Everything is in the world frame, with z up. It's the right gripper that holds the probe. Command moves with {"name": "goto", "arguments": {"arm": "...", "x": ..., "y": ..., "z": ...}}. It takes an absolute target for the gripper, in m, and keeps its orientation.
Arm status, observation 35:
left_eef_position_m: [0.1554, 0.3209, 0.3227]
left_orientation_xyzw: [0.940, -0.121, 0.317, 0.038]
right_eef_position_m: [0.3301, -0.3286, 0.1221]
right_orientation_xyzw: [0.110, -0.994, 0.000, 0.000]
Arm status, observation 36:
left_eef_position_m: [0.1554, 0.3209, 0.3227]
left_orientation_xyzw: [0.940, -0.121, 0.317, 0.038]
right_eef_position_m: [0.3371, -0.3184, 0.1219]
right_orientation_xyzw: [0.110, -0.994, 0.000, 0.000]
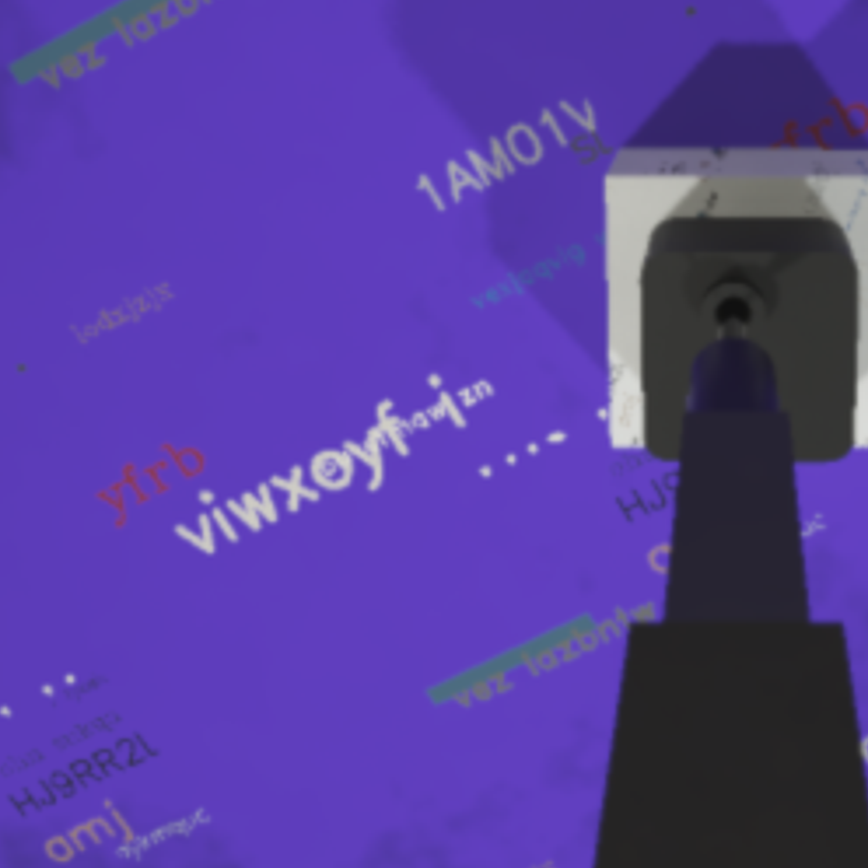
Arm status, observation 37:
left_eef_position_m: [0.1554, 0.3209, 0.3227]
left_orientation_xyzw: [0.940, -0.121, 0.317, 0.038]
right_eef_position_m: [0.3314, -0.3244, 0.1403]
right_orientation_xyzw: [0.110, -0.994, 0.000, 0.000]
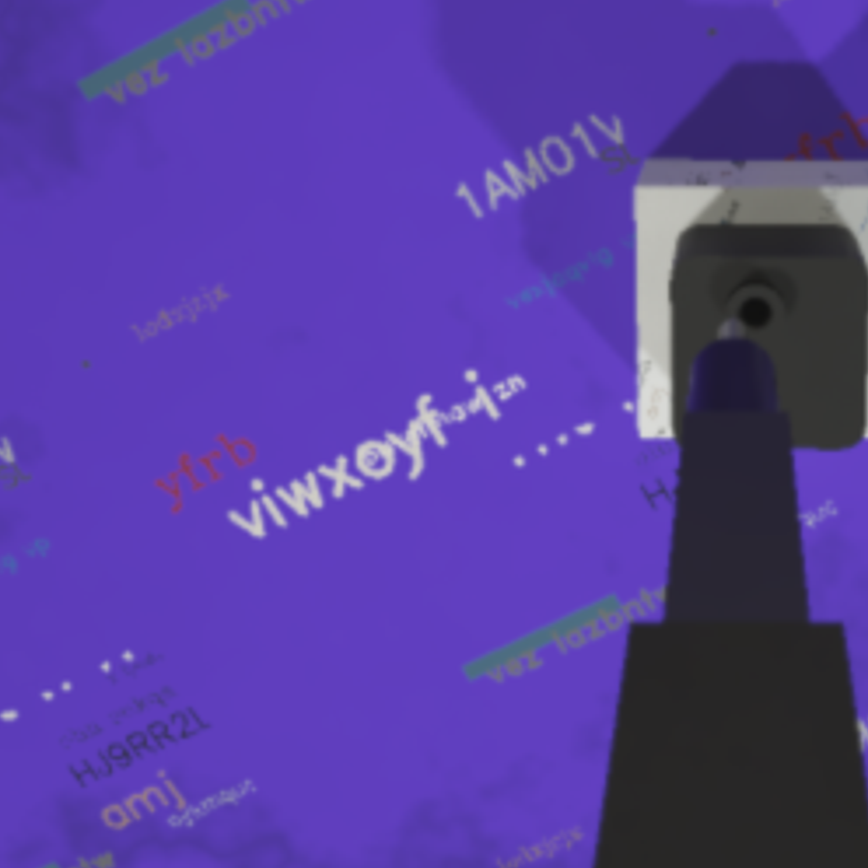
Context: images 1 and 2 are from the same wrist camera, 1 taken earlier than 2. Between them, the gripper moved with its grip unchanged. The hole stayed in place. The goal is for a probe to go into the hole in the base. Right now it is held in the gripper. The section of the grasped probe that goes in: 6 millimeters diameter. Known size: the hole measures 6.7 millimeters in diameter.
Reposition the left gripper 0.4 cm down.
{"name": "goto", "arguments": {"arm": "left", "x": 0.1554, "y": 0.3209, "z": 0.3187}}
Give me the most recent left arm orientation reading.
[0.940, -0.121, 0.317, 0.038]
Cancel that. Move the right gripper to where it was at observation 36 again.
{"name": "goto", "arguments": {"arm": "right", "x": 0.3371, "y": -0.3184, "z": 0.1219}}
